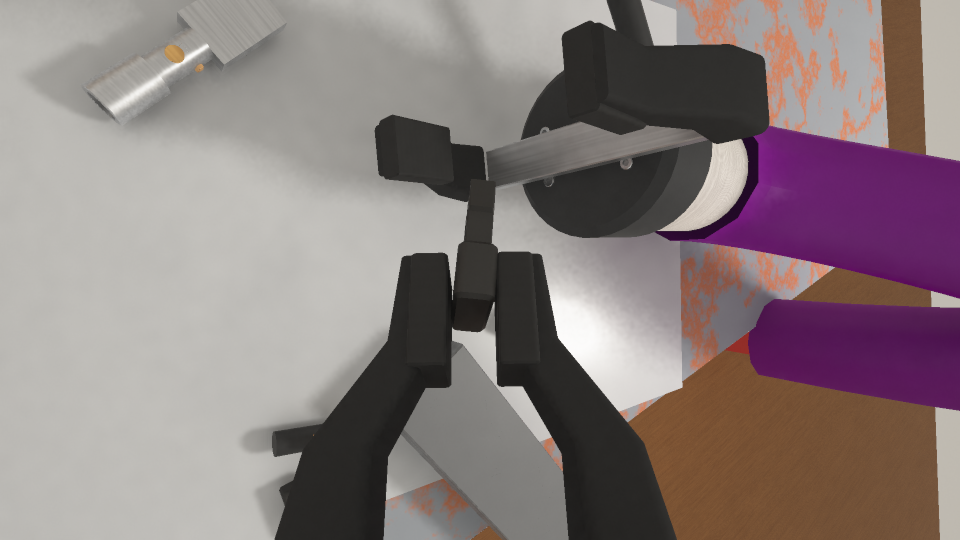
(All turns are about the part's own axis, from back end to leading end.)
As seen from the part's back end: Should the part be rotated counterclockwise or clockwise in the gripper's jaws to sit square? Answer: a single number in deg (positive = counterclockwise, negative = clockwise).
5

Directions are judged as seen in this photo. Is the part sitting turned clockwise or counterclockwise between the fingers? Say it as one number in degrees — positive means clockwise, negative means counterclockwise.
5

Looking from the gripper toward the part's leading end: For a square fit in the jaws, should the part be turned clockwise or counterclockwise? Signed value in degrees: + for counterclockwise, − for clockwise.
5

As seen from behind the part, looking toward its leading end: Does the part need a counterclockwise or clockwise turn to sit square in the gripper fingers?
Counterclockwise

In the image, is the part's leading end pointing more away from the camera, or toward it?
Away
